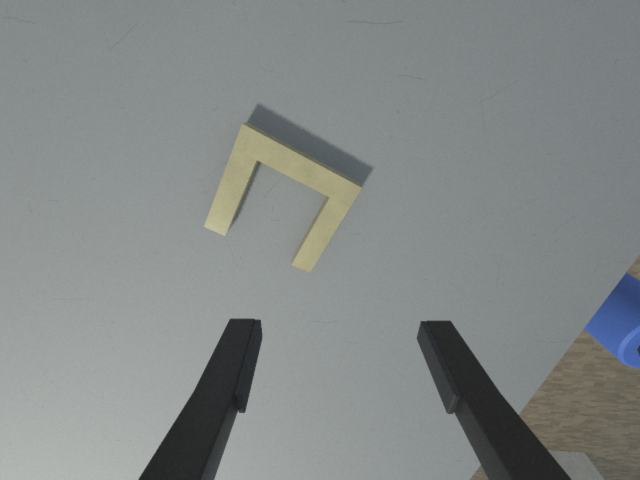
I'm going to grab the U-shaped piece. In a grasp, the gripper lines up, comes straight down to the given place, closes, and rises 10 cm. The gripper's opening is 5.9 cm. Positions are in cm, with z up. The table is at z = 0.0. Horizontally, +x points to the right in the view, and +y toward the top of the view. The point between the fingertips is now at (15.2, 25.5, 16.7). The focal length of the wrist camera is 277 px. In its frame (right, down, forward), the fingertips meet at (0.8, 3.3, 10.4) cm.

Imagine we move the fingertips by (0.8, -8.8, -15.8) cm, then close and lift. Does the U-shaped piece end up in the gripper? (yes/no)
no

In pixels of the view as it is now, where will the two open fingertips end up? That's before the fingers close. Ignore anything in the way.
(306, 277) and (363, 278)

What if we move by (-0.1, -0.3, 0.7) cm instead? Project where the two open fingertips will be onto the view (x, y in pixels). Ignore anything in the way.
(255, 349) and (419, 351)

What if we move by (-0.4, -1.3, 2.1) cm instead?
(242, 405) and (421, 406)

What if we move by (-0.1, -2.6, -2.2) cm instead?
(273, 334) and (393, 335)

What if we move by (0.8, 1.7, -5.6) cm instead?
(292, 224) and (404, 226)
